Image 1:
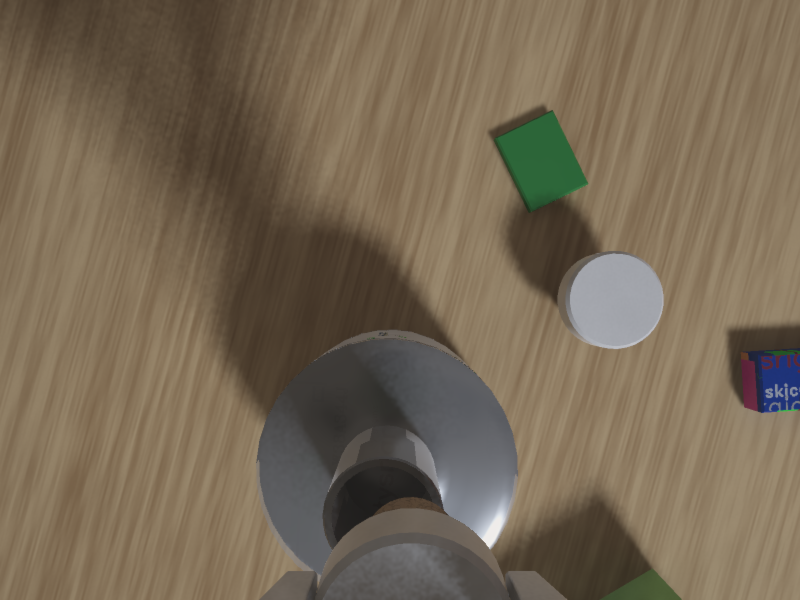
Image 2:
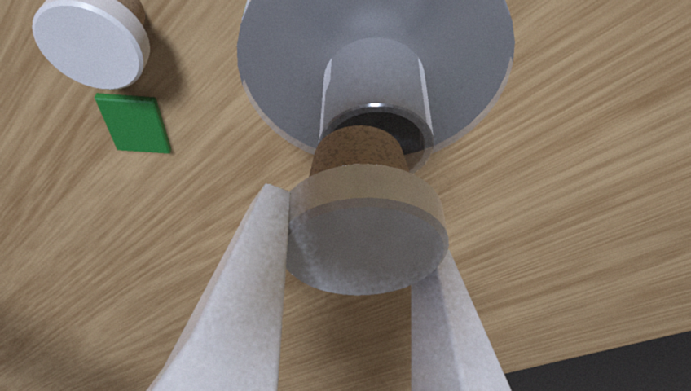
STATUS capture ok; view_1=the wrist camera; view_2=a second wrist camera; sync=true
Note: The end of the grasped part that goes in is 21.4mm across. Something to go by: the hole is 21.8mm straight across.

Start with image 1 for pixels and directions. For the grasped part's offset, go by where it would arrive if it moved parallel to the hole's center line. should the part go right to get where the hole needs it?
no
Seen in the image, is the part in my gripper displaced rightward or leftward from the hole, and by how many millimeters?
Rightward, 6 mm
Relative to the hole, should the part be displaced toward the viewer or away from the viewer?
Toward the viewer
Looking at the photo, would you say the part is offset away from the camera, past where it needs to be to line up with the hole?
Yes
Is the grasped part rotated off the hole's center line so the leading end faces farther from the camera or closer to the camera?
Closer
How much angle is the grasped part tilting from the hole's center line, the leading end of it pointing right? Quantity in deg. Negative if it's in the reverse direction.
1
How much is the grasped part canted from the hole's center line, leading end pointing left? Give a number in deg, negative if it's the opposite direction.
-1
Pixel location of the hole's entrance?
(383, 518)
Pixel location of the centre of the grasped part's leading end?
(411, 543)
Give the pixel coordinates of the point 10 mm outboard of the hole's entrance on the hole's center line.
(381, 543)
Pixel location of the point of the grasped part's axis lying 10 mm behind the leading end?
(411, 576)
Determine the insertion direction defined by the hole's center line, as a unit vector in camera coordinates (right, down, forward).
[0.00, 0.00, 1.00]
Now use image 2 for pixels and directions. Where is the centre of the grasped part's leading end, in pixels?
(358, 158)
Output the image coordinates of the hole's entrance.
(376, 148)
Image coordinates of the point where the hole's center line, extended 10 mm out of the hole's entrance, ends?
(377, 183)
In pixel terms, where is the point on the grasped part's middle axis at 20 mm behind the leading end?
(361, 238)
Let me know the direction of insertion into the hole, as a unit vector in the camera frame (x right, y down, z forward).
[0.02, -0.78, 0.63]
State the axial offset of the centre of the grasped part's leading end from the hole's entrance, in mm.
7 mm
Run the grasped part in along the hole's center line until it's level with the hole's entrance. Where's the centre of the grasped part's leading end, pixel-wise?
(358, 135)
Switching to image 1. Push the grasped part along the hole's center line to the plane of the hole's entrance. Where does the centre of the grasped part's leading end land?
(410, 525)
